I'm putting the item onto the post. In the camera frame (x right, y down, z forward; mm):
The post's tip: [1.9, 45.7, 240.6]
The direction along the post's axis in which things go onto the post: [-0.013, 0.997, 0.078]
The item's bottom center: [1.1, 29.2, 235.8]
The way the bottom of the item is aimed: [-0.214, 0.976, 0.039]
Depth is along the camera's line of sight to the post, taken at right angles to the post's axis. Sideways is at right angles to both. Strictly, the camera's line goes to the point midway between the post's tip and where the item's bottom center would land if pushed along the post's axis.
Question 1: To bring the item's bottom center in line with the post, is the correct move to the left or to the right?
Right

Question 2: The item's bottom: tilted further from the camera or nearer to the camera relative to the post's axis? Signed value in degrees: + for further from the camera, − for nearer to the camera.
-2

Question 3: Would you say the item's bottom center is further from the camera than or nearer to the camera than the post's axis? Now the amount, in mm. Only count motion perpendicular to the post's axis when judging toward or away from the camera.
3.5 mm nearer

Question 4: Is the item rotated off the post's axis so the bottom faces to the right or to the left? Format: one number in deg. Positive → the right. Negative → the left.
-12
